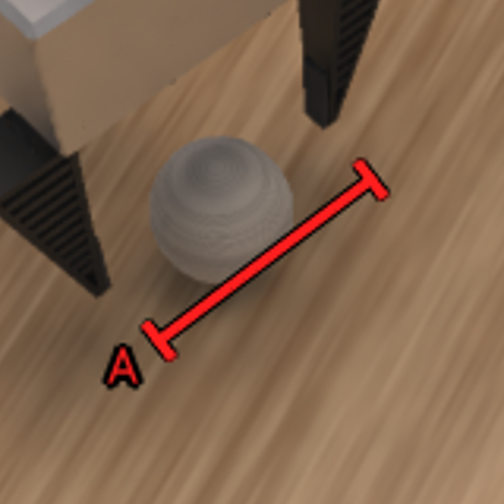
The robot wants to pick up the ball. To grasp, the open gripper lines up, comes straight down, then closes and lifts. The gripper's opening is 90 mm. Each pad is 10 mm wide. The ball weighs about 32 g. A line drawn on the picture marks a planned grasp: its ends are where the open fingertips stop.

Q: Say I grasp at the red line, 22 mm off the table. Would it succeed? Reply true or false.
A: false
